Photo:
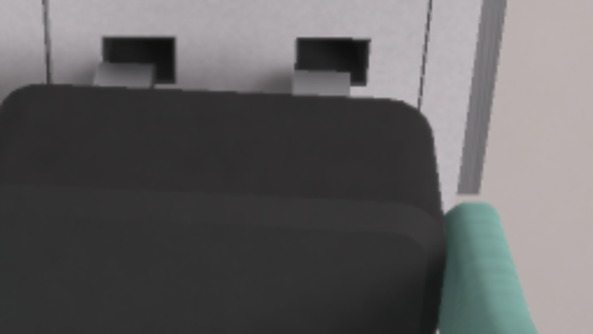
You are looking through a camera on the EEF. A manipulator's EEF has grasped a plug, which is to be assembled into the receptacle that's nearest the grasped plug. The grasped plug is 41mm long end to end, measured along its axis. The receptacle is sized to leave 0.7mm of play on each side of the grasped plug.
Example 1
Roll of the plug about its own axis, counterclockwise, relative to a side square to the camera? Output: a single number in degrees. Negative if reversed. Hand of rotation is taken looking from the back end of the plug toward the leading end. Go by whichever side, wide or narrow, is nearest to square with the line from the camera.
6
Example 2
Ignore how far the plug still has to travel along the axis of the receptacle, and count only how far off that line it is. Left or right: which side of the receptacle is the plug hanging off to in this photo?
left
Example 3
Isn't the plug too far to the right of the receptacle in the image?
No
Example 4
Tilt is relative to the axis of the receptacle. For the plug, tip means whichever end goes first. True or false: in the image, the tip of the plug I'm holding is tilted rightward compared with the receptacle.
True
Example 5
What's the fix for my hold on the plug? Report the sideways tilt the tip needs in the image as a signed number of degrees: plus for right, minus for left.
-4°
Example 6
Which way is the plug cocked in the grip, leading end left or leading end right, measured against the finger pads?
Right
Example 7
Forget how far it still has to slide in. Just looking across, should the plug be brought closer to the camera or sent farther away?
closer
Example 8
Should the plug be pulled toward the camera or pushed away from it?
pulled
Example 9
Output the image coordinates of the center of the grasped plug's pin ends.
[223, 80]
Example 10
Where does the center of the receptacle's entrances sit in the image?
[235, 61]
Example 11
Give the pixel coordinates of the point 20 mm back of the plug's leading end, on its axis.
[211, 171]
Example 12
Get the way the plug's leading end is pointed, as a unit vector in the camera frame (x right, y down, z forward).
[0.08, -0.55, 0.83]
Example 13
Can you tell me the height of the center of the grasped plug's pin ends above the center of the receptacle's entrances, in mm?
1.8
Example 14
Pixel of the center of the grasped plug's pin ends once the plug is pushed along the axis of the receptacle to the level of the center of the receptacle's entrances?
[223, 73]
